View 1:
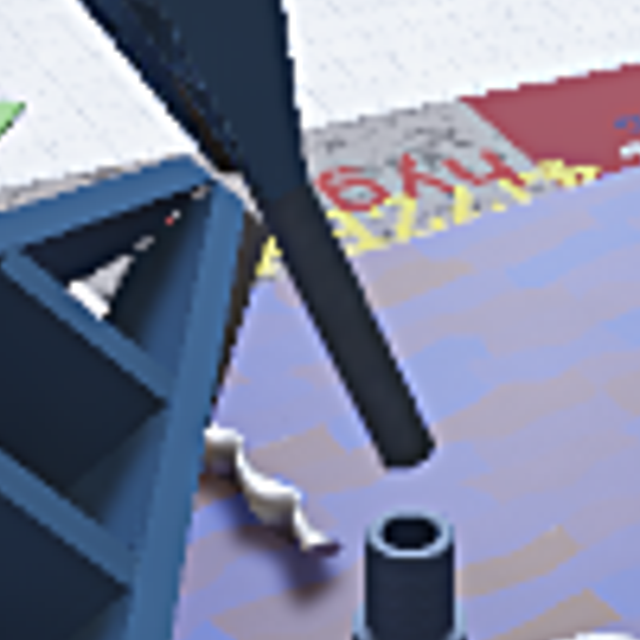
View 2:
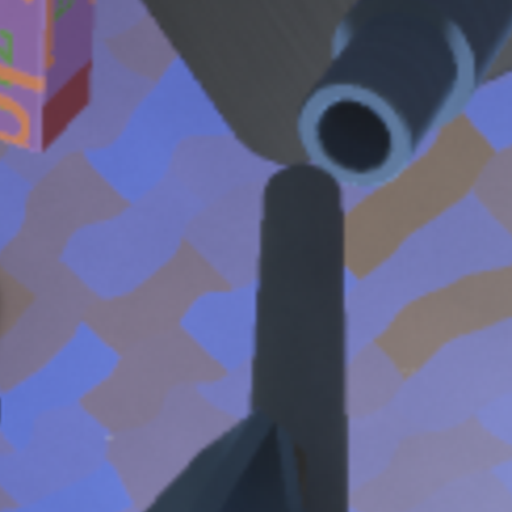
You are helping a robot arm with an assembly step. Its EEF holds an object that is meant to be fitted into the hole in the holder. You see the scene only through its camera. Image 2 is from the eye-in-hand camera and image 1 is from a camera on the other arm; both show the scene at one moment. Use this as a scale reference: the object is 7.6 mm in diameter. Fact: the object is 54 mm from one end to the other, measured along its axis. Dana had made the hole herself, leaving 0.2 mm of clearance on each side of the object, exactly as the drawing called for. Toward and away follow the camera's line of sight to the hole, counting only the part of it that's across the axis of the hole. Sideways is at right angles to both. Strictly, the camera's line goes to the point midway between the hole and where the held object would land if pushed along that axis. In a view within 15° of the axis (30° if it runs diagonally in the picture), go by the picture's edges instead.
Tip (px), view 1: (408, 453)
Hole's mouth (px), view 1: (410, 532)
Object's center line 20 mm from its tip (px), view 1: (350, 333)
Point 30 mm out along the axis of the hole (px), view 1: (410, 345)
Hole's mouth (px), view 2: (352, 136)
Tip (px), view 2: (302, 199)
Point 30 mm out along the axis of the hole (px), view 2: (234, 305)
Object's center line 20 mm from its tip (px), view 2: (300, 317)
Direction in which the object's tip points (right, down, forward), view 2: [-0.01, -0.57, 0.82]
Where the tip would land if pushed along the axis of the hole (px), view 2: (353, 128)
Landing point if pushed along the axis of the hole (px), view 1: (408, 536)
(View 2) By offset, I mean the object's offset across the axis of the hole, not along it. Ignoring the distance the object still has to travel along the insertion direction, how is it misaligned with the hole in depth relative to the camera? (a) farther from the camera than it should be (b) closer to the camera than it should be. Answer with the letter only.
b
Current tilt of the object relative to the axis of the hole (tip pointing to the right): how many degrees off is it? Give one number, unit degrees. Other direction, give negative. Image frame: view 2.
-16
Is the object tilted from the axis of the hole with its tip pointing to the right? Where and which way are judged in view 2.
No
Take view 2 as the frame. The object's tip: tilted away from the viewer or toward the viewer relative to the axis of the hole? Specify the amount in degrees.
Away, 14°
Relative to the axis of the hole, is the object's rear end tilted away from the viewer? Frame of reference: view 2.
No
